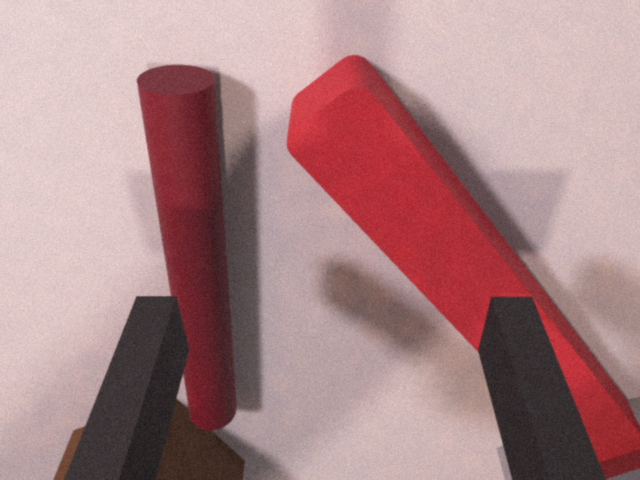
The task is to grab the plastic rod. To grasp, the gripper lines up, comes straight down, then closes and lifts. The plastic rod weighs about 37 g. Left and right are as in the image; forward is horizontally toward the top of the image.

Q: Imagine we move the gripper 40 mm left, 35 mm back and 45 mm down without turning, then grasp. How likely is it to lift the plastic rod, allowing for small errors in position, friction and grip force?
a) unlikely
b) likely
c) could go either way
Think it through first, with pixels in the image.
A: Open fingertips: (108, 294) and (316, 295)
Their height above the table: 9 mm
Way in: clear.
The fingers overlap it by 10 mm from their tips.
Width at the pads: 19 mm
Once gripped, the pads press on it head-on.
Weight: about 37 g
Center of mass: (199, 284), 6 mm horizontally from the middle of where it's gripped
The pads can hold that.
Answer: b
